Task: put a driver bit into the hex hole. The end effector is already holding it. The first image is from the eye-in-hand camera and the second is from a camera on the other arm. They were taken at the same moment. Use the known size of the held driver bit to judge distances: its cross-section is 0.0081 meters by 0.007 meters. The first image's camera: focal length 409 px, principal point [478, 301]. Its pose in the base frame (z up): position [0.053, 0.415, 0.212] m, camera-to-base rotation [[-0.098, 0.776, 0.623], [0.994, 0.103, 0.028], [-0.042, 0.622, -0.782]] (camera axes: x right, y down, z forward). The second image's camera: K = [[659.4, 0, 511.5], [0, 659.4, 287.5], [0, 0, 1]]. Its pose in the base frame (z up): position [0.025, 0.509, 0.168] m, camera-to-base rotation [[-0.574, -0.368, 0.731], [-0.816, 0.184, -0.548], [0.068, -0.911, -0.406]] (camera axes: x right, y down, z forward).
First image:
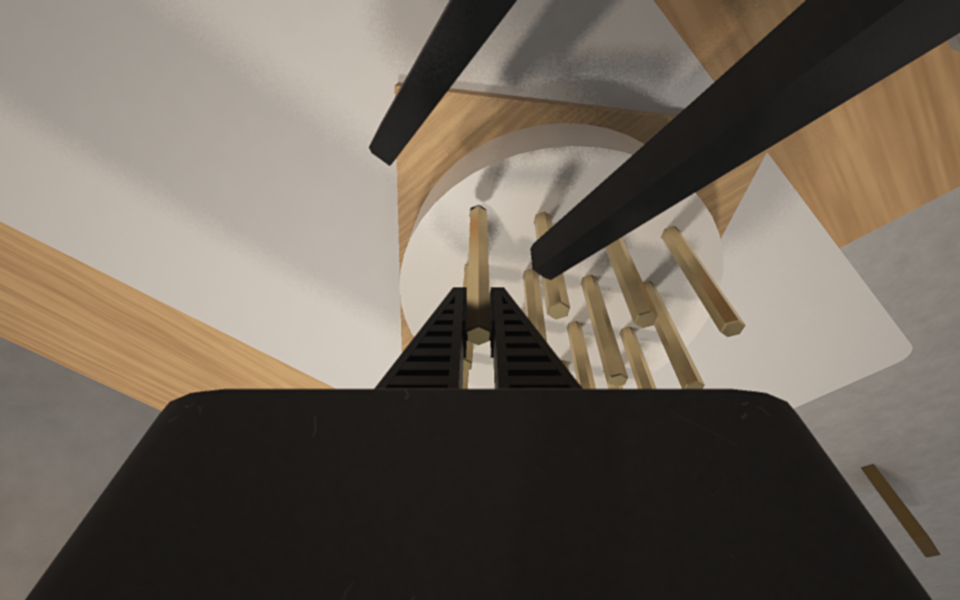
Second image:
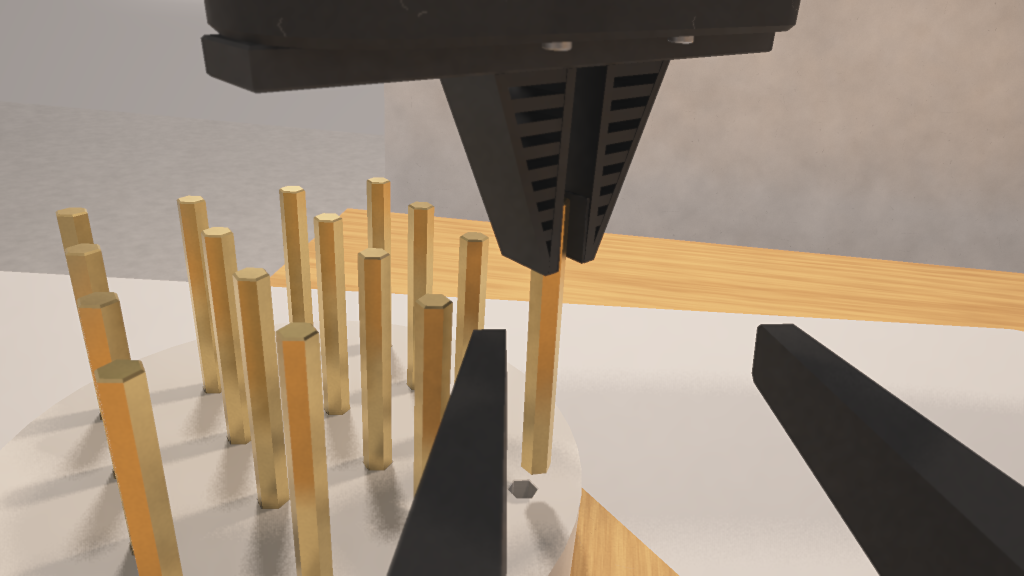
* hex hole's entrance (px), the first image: [477, 213]
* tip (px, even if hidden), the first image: [478, 214]
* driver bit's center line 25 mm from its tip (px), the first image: [478, 245]
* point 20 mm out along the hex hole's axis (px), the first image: [475, 234]
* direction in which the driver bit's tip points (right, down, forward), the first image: [0.00, -0.63, 0.78]
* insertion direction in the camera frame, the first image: [0.04, -0.62, 0.78]
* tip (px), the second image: [535, 466]
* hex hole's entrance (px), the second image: [523, 488]
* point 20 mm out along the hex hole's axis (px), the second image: [528, 429]
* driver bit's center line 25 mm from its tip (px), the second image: [540, 388]
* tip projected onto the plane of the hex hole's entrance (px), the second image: [532, 499]
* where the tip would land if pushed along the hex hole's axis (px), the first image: [479, 203]

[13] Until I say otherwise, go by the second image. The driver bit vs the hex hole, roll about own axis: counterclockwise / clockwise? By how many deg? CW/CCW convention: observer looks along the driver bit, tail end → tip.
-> 6° counterclockwise

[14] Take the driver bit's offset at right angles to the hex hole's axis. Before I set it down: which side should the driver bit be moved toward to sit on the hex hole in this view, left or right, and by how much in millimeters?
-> Left, 2.9 millimeters

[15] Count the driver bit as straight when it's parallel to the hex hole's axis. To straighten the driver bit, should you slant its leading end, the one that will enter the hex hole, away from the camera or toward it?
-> toward

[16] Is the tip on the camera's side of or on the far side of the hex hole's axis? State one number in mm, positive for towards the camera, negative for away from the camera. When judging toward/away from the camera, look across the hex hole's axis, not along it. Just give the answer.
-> 3.8

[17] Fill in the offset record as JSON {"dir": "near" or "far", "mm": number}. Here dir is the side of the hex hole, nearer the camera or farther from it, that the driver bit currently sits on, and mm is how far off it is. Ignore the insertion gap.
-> {"dir": "near", "mm": 3.8}

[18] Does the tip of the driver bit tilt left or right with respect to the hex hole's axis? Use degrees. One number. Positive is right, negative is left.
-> 2

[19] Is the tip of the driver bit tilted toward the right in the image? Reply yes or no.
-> yes

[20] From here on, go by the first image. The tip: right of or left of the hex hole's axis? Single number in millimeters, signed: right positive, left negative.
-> 0.3

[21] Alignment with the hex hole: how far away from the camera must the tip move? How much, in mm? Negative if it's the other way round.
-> 4.8
